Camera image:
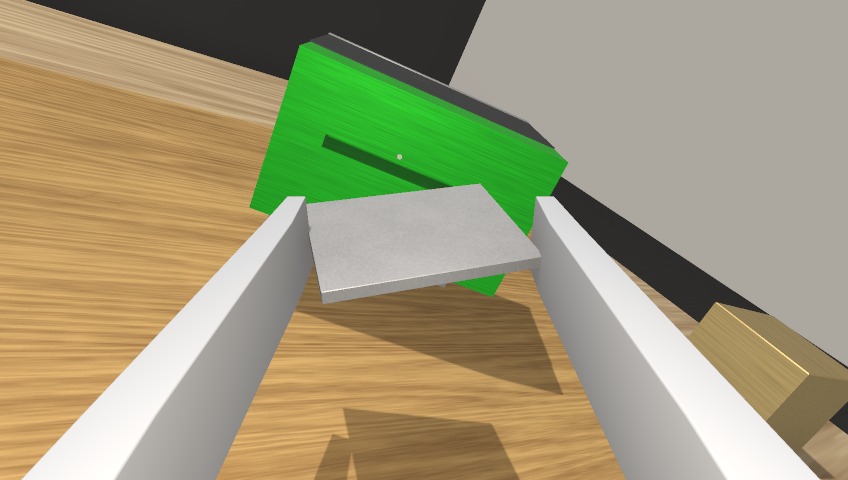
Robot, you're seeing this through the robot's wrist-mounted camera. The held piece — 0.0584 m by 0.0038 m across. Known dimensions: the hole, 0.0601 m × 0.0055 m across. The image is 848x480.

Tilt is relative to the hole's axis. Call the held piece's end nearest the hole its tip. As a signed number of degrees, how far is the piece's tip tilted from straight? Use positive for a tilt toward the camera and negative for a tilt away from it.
+7°

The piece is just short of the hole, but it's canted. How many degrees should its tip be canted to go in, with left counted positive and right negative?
-16°

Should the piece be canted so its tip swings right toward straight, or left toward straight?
Right

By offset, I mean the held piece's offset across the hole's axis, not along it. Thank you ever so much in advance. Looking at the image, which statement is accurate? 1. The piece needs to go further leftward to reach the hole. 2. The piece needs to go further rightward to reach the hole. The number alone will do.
1

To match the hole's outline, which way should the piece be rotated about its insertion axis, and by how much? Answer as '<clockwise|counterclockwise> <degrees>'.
clockwise 23

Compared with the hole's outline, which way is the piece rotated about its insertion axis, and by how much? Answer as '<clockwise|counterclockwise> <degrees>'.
counterclockwise 23

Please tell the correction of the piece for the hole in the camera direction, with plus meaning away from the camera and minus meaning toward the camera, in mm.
+3.3 mm

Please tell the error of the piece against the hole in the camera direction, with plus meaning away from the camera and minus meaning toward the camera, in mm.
-3.3 mm

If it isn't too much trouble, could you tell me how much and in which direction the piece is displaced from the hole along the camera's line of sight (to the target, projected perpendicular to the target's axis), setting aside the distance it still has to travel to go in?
3.3 mm toward the camera
